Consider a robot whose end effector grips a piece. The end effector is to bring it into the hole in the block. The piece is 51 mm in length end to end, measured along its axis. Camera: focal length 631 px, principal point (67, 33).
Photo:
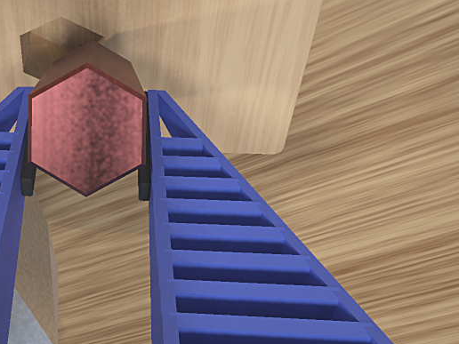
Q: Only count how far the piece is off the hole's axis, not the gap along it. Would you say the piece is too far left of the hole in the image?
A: No
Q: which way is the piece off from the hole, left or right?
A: right
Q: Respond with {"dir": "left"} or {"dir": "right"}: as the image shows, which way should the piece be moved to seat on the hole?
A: {"dir": "left"}
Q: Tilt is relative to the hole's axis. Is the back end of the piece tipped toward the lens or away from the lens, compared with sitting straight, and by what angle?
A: Toward the lens, 35°
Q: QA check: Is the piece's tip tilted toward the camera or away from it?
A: The tip is tilted 35° away from the camera.
